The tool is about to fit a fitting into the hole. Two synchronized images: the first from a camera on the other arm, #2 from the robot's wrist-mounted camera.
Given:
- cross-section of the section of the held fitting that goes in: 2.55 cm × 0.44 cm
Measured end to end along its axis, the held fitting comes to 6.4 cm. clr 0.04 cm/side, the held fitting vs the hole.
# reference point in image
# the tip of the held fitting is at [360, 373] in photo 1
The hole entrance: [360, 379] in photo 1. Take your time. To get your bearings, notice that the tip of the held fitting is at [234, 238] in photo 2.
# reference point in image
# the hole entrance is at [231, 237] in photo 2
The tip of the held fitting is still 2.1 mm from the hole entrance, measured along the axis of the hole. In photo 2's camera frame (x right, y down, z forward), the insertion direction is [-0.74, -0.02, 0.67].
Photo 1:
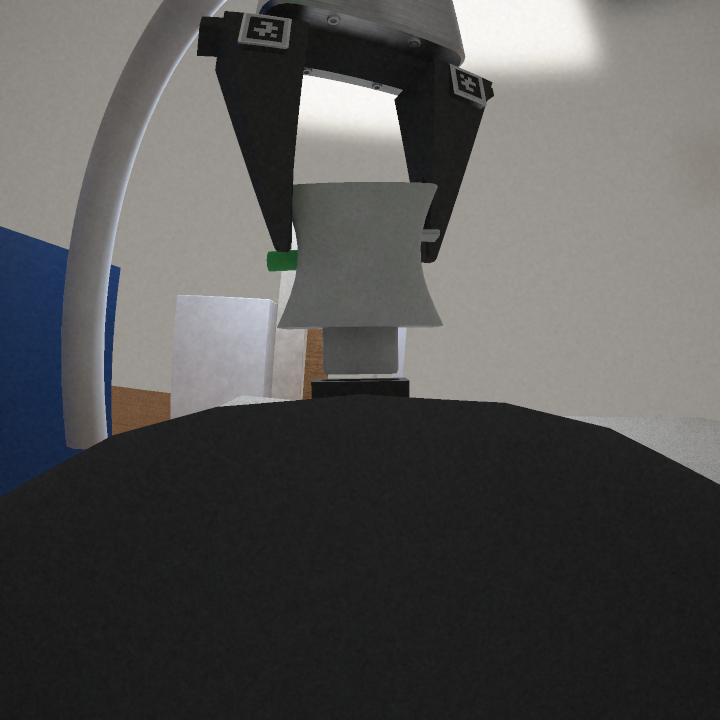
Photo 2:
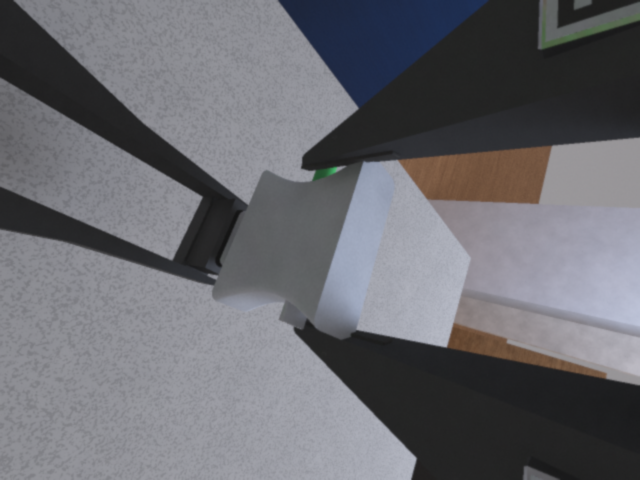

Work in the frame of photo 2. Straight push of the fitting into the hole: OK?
Yes. It's lined up and straight, so guide it straight in.

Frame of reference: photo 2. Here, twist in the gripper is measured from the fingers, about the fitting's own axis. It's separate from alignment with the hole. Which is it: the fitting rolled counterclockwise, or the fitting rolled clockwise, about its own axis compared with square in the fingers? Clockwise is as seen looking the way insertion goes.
clockwise

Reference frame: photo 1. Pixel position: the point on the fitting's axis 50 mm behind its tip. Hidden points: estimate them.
[358, 228]

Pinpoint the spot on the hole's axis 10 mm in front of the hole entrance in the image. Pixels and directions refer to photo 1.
[359, 350]

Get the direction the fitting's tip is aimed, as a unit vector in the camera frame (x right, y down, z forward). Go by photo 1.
[0.01, 1.00, 0.05]

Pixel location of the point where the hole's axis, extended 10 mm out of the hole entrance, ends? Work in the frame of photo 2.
[245, 238]

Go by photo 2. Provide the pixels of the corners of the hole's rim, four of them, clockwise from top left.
[238, 208], [246, 213], [223, 267], [214, 263]

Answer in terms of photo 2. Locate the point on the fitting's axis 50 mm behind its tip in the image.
[324, 242]

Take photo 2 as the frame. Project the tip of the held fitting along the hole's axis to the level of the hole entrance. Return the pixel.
[231, 238]

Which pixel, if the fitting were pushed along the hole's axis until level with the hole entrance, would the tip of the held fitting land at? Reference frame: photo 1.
[360, 379]

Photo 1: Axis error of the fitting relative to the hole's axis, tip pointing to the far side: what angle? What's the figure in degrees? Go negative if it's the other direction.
0
